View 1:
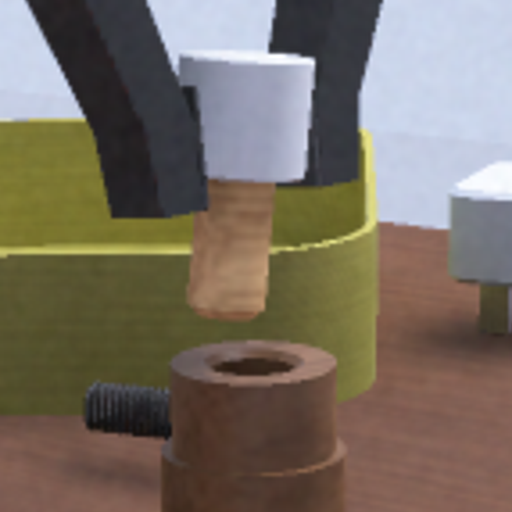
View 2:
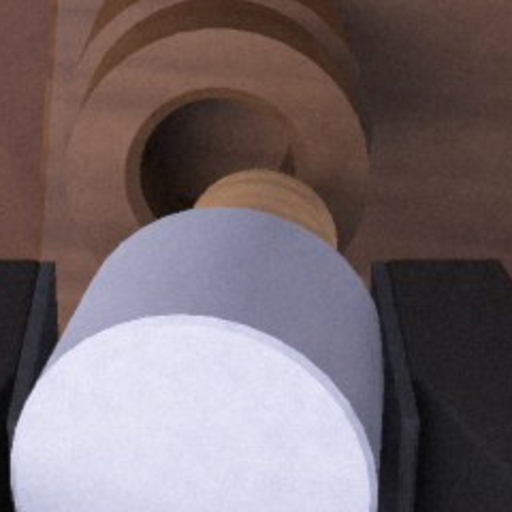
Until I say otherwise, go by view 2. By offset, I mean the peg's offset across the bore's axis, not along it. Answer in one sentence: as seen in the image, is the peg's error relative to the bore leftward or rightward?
Its error is rightward.

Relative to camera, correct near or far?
Near

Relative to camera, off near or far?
Far

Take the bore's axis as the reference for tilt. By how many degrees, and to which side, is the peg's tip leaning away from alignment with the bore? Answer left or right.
7 degrees, right

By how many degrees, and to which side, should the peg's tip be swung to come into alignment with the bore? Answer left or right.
7 degrees, left
